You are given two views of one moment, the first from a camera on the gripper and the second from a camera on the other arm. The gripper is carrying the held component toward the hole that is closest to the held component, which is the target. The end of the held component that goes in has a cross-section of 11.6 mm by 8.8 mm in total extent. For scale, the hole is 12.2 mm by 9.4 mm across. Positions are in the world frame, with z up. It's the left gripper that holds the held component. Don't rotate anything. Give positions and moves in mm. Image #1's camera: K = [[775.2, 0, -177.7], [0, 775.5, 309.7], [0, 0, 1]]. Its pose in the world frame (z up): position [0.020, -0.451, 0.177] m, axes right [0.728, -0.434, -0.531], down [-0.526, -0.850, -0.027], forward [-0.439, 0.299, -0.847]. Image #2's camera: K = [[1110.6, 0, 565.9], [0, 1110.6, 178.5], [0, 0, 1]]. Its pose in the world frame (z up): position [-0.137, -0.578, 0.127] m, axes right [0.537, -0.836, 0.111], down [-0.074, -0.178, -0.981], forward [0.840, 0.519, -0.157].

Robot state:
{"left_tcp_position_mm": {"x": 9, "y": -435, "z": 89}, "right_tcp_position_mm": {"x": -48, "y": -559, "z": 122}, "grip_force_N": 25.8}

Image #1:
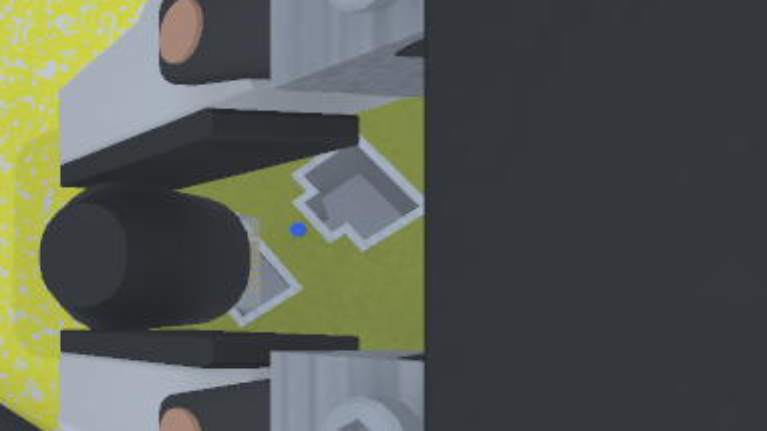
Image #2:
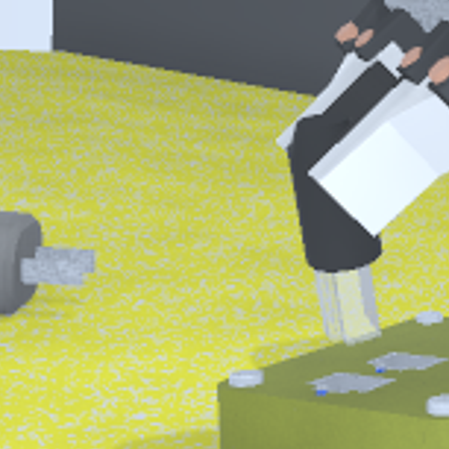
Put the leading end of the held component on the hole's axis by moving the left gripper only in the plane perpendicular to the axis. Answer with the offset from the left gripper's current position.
{"x": 0, "y": 2, "z": 0}
